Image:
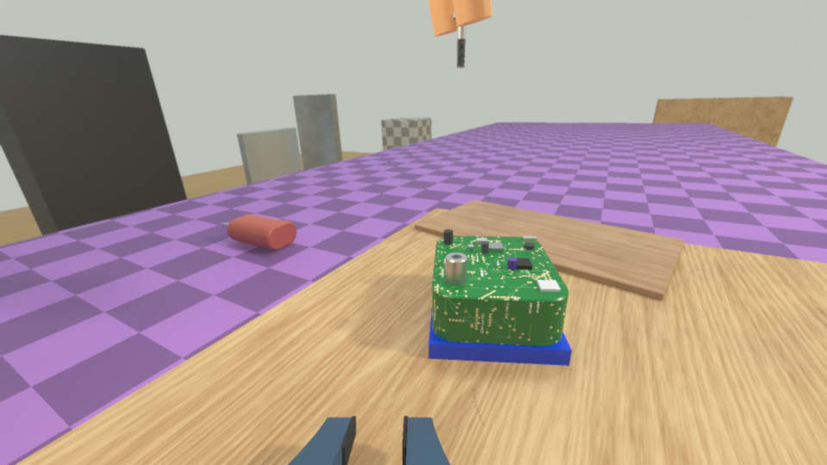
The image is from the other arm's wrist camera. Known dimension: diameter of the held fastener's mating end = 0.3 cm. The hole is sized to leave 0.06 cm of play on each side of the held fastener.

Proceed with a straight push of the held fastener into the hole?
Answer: Yes. It's lined up and straight, so slide it straight in.
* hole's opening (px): (456, 256)
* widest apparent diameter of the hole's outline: 10 px
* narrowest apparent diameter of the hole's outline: 4 px
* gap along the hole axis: 7.06 cm
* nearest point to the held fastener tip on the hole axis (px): (460, 67)
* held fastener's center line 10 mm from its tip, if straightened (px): (461, 34)
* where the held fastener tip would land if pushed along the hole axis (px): (456, 256)
